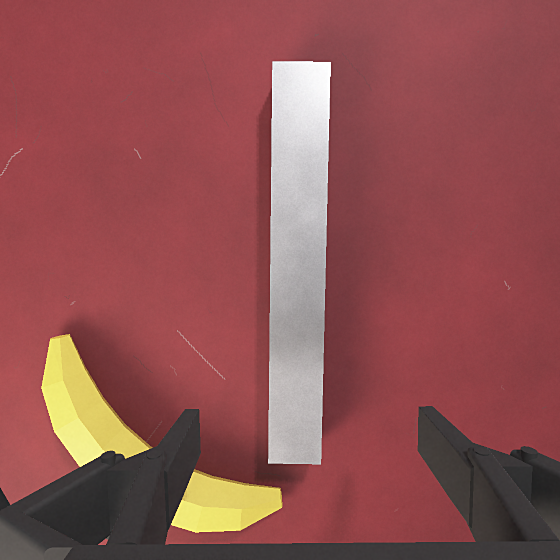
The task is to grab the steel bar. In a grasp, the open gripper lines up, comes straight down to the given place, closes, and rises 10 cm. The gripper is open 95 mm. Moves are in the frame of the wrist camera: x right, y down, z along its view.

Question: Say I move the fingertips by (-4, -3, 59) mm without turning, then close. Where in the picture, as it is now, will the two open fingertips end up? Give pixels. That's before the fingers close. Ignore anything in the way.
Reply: (214, 384) and (372, 382)

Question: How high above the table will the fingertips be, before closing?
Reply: 8 mm

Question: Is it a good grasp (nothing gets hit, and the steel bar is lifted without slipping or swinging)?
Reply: No.
